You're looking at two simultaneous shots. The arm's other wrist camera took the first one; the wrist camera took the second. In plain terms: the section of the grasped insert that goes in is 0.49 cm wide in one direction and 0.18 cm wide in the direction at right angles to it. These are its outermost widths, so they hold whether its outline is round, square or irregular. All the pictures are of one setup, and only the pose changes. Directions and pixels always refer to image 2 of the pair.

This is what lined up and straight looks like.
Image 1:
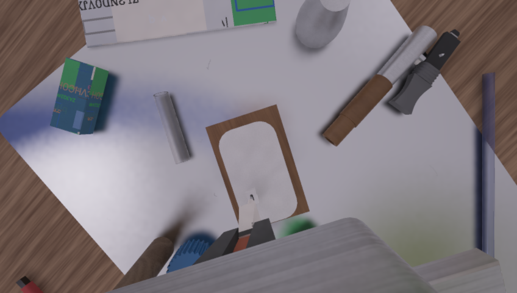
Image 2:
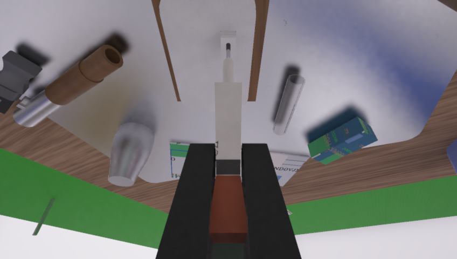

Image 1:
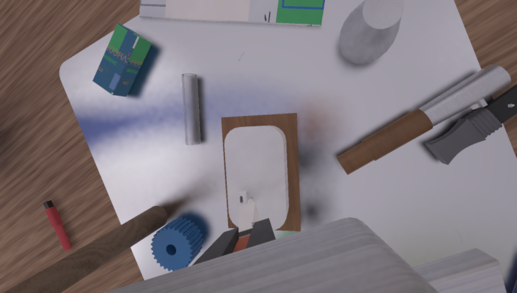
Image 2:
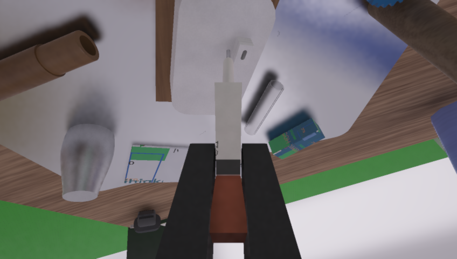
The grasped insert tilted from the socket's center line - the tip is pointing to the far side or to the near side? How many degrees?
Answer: 7.3° to the far side

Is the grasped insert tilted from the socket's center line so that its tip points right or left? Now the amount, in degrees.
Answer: 10.2° right

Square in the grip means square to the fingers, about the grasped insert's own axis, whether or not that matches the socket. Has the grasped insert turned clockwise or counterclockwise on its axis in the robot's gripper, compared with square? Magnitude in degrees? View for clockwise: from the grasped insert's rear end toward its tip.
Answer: 0.0°

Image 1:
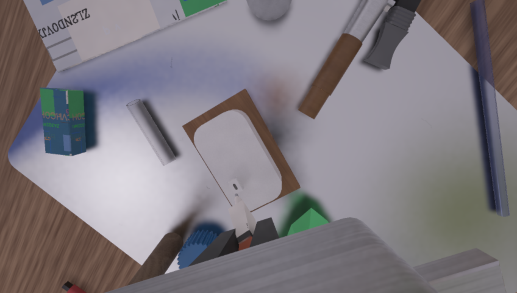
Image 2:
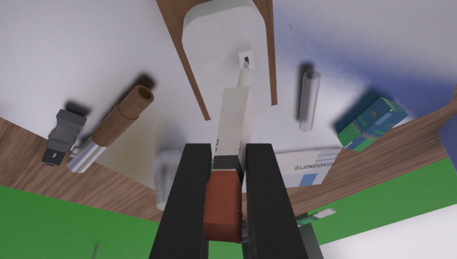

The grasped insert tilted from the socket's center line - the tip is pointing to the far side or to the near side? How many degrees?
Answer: 6.5° to the far side

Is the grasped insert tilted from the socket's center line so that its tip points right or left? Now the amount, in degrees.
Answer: 12.8° right

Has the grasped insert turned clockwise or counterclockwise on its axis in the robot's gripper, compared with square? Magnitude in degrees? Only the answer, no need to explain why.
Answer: 12.8° counterclockwise

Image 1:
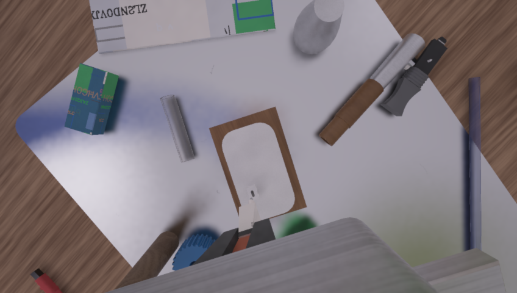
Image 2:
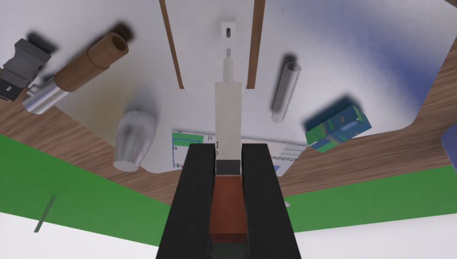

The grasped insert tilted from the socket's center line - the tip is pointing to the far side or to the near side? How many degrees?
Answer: 0.2° to the near side

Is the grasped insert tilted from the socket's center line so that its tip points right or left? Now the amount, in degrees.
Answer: 0.0°

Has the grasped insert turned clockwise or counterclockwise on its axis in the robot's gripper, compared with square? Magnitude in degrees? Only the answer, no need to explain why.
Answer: 0.0°
